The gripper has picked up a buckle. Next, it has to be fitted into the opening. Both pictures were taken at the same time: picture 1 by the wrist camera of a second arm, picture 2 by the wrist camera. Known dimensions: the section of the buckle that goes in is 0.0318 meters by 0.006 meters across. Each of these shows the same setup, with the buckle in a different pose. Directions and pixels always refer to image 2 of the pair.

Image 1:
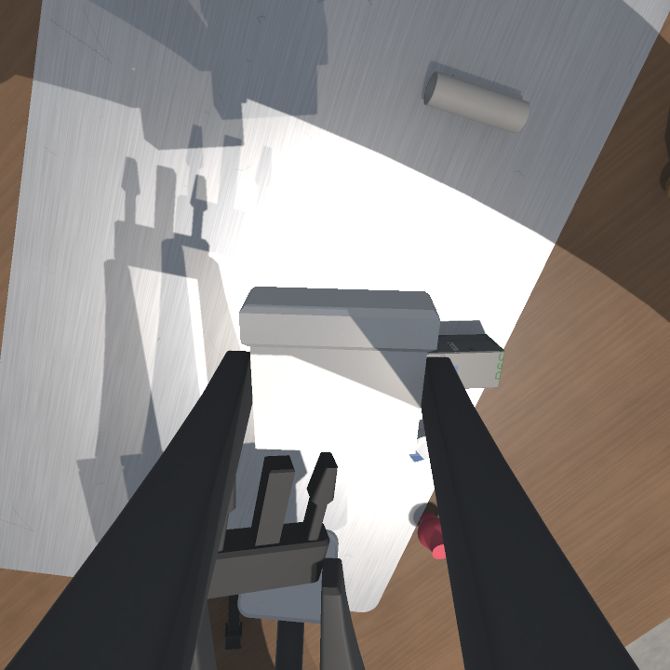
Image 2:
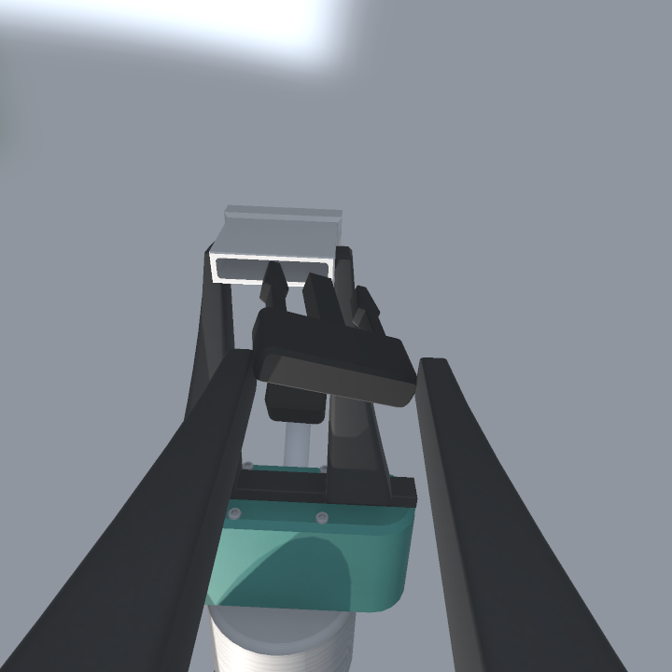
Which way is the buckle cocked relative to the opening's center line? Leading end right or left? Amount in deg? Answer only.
11° left
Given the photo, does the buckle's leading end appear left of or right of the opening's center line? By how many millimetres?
13 mm right
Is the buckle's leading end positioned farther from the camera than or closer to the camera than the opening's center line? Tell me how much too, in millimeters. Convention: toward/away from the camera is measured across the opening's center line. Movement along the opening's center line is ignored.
4 mm closer
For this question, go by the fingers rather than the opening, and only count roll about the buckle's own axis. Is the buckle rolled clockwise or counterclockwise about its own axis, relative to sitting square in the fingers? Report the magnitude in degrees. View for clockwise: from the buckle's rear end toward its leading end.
20° clockwise
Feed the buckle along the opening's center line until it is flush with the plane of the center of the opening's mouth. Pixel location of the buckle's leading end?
(318, 269)

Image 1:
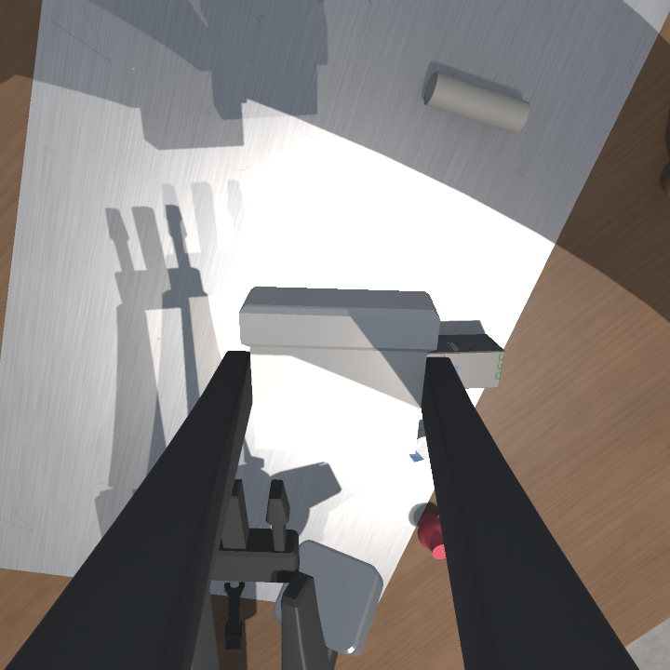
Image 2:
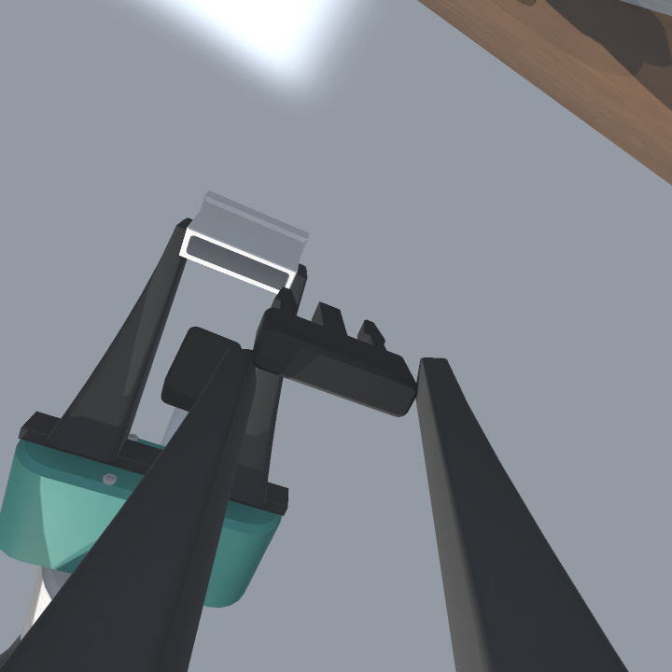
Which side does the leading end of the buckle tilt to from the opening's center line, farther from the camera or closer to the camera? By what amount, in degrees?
11° farther
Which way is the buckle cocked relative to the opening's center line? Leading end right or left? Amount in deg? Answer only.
2° left
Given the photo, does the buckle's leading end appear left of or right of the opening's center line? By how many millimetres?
28 mm right
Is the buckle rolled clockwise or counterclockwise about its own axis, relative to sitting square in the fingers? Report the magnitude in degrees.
21° clockwise
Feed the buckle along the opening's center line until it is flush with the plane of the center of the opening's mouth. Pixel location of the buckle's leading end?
(326, 282)

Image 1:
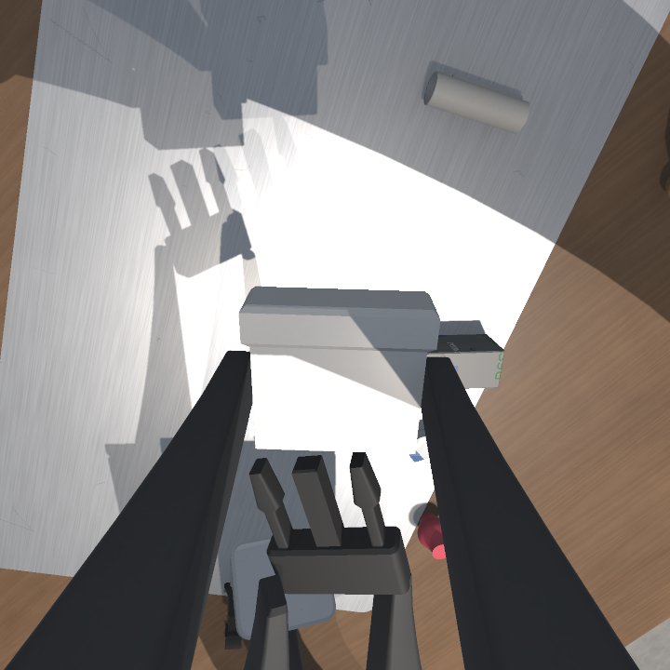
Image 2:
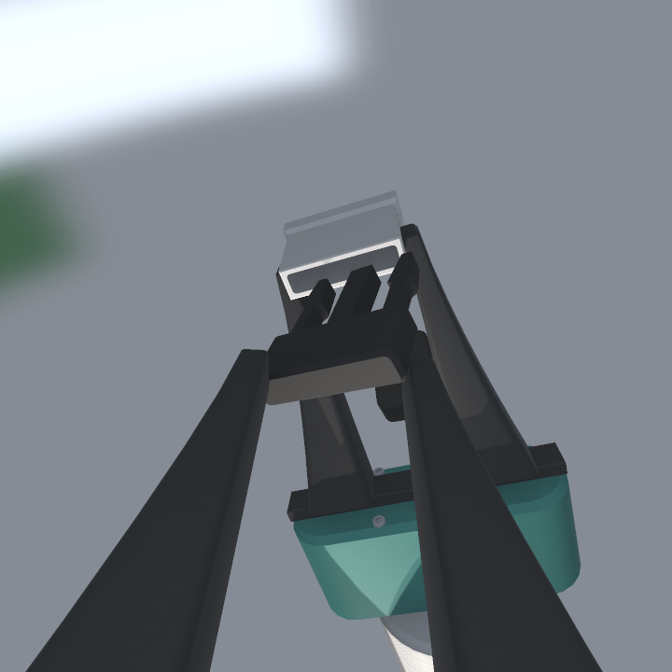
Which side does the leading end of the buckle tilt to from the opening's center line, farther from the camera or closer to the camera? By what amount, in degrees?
6° closer
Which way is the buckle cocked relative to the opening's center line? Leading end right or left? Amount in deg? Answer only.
14° right
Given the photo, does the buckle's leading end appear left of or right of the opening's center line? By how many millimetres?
7 mm right
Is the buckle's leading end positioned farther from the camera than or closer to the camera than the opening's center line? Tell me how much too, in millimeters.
2 mm closer
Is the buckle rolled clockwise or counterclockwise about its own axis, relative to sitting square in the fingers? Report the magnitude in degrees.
30° counterclockwise
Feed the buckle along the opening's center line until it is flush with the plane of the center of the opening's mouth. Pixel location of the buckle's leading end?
(366, 263)
